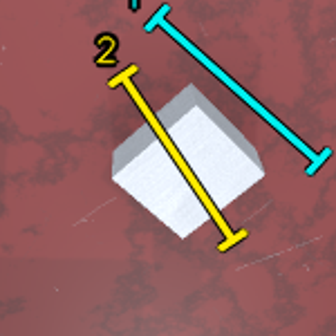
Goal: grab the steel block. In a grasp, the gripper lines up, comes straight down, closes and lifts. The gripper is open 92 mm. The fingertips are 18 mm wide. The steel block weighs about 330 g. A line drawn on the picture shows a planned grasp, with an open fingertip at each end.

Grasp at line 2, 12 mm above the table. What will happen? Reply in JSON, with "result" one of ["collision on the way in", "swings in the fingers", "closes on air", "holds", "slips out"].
{"result": "holds"}
